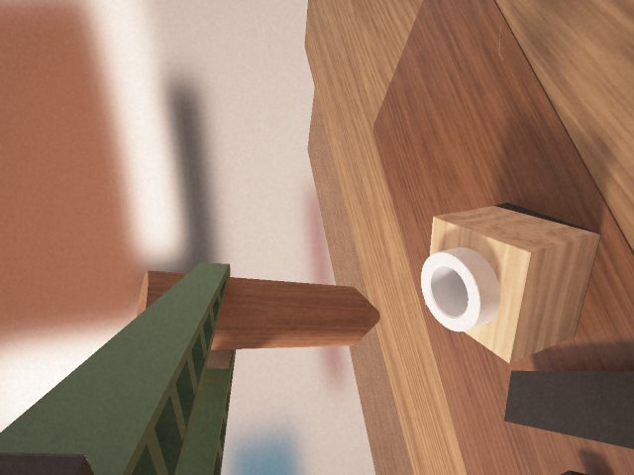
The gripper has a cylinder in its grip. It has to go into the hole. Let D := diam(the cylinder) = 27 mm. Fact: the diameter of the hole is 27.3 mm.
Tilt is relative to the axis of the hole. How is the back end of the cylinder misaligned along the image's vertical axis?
Tilted up
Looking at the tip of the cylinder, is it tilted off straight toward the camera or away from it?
Away
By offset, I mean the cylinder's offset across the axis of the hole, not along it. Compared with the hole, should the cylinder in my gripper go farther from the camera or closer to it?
It should go closer to the camera.
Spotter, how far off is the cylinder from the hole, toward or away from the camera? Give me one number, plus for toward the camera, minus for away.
-3.5 mm
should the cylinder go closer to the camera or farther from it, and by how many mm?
closer to the camera, 3.5 mm
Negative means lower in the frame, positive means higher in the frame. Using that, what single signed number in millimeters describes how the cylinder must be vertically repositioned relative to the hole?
+2.2 mm
